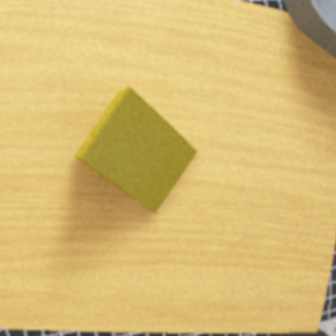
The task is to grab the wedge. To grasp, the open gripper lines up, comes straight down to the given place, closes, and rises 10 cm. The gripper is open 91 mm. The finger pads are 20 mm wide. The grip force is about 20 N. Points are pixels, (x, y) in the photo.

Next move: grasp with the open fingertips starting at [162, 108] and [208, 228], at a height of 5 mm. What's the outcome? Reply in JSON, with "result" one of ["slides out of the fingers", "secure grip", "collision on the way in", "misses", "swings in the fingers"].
{"result": "collision on the way in"}
